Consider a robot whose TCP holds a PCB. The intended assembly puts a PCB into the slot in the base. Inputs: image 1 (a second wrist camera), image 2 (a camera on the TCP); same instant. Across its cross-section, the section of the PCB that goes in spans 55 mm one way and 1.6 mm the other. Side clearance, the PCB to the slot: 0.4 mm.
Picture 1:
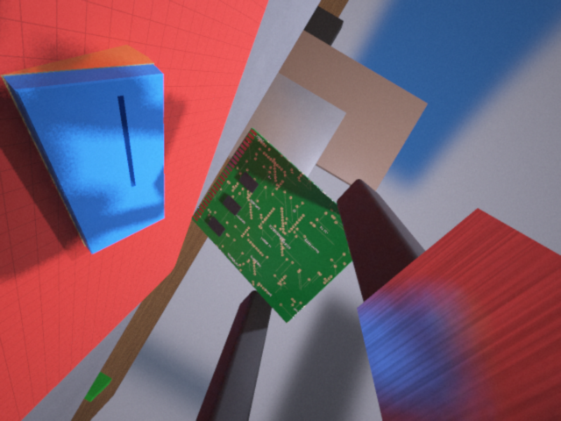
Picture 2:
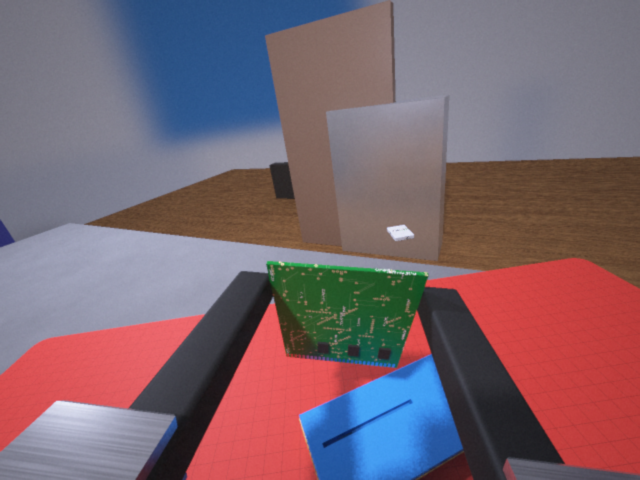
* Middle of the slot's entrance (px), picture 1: (128, 148)
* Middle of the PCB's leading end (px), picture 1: (219, 176)
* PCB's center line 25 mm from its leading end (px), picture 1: (255, 212)
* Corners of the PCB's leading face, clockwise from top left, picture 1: (250, 128), (252, 129), (193, 216), (191, 216)
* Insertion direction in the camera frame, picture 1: [-0.70, -0.68, 0.21]
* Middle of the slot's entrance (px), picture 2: (369, 422)
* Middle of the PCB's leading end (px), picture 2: (340, 360)
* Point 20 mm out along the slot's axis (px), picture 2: (373, 409)
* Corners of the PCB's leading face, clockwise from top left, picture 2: (288, 354), (395, 364), (395, 368), (287, 357)
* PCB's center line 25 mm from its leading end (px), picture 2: (342, 334)
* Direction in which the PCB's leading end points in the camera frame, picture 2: [0.01, 0.74, 0.67]
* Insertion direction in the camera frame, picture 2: [0.01, 0.74, 0.67]
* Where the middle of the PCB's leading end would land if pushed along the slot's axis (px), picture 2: (339, 392)
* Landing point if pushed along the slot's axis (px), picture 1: (167, 123)

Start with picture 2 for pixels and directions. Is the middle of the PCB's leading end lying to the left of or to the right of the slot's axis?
Left

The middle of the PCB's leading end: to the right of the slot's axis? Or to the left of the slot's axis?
Left

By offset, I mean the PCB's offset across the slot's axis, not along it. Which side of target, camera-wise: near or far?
Far.

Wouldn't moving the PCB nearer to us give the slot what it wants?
Yes

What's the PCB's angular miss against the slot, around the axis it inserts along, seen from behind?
29 degrees clockwise

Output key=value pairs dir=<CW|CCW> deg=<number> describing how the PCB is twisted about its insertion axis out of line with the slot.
dir=CW deg=29

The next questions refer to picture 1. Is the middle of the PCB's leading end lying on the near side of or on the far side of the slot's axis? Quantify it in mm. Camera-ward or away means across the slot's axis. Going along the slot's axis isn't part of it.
3 mm to the far side

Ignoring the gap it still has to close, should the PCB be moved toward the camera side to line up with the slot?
Yes
